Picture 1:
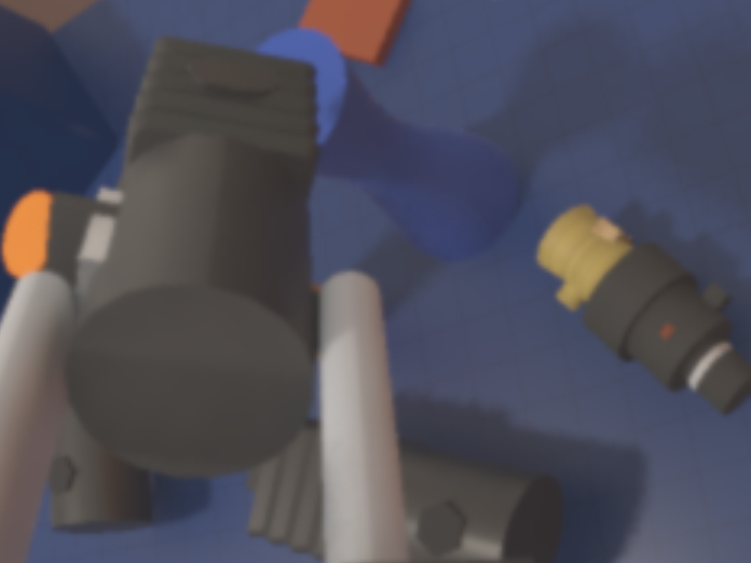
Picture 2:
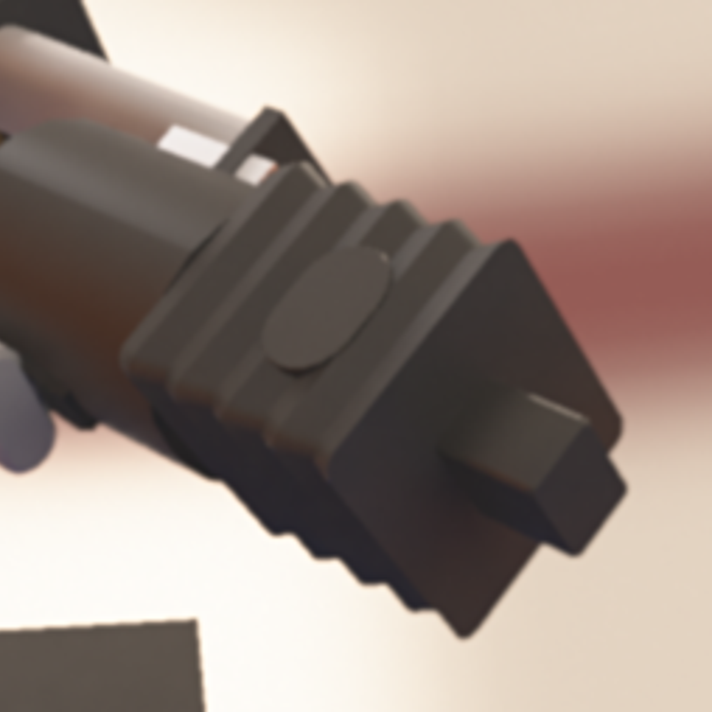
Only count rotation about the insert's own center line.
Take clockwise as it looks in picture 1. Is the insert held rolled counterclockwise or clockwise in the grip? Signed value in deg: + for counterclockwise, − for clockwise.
-12
